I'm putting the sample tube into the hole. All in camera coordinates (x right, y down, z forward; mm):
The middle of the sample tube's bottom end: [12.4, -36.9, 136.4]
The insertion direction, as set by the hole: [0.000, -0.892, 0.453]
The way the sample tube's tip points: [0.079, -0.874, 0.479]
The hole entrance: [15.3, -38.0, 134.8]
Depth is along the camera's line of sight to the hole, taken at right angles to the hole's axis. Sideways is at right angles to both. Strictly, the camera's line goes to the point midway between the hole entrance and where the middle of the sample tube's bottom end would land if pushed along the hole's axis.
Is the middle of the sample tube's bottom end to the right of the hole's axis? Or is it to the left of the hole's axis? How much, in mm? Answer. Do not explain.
left, 3.1 mm
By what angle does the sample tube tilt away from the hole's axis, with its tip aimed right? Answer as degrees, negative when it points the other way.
4
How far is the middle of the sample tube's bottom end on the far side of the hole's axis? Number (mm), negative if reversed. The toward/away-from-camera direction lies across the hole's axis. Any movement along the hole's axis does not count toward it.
1.5
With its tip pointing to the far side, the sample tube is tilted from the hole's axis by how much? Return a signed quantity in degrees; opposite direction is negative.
2
